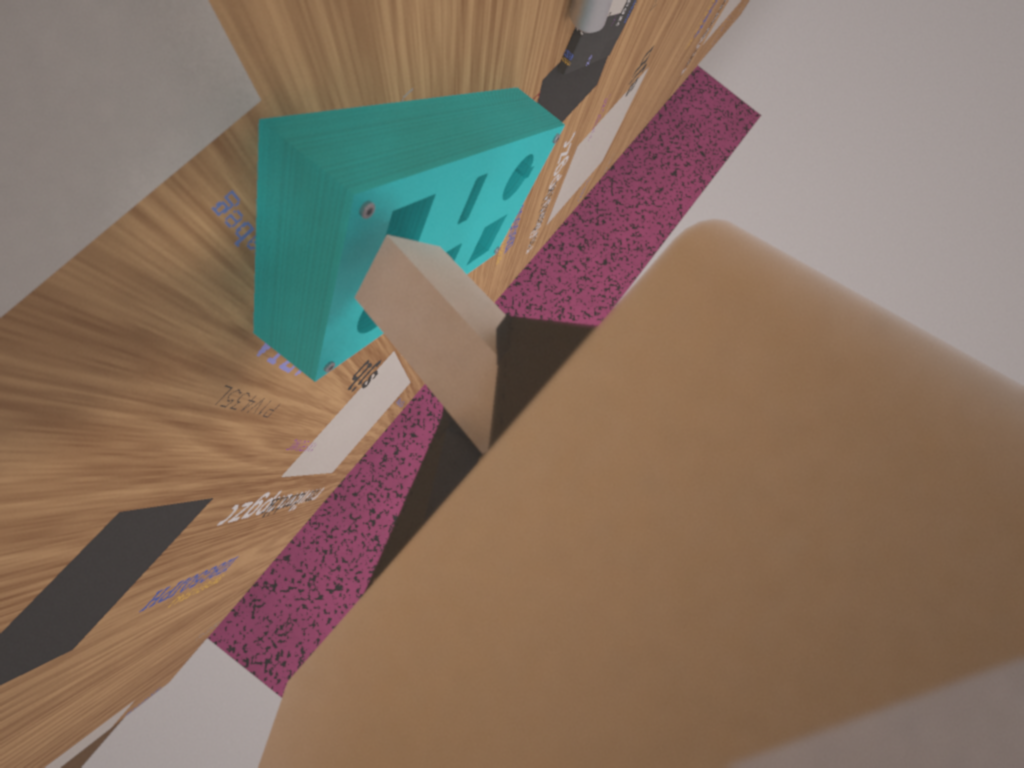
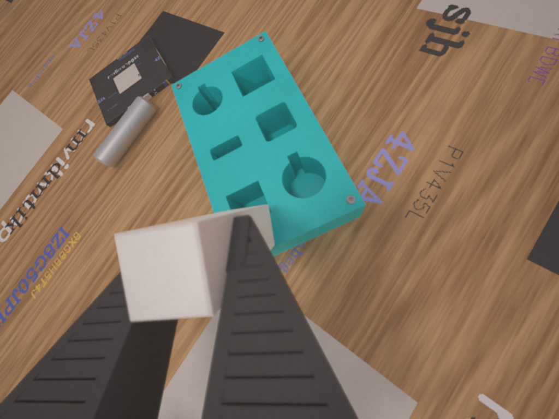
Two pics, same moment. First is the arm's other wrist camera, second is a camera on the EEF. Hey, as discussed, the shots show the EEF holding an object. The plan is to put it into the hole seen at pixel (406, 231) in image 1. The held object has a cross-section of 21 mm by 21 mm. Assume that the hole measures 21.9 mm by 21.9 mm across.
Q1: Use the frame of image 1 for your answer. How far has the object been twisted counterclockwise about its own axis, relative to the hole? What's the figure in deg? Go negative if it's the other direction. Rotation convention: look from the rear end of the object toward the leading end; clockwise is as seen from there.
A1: -18
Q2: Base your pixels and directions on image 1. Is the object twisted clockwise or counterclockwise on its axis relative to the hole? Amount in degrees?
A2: 18° clockwise
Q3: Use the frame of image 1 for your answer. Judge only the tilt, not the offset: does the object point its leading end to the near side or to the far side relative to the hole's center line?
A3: Far side
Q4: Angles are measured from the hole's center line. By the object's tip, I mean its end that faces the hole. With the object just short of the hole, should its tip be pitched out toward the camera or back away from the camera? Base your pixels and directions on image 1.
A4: Out toward the camera
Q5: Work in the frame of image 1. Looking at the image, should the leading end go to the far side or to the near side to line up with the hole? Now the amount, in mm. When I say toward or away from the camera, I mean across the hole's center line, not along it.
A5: 12.9 mm to the far side
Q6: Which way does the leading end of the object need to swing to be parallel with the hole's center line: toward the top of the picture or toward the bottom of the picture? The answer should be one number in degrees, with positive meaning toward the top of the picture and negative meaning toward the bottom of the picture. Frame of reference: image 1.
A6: -8
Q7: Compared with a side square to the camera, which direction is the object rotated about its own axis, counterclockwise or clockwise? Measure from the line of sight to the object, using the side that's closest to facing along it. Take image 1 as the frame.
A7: Counterclockwise
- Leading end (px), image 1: [397, 269]
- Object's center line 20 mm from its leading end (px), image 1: [438, 315]
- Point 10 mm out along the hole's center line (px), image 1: [430, 250]
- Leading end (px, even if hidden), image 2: [252, 227]
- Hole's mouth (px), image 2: [247, 204]
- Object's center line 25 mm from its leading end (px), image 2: [234, 236]
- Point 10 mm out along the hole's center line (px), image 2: [241, 199]
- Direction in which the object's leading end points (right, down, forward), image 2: [0.17, -0.08, 0.98]
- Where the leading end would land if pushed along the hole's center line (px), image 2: [258, 230]
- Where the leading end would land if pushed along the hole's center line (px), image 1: [370, 248]
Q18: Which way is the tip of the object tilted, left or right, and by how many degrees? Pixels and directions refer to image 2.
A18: Left, 3 degrees
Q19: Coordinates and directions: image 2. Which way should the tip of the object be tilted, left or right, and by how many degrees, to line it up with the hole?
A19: Right, 3 degrees
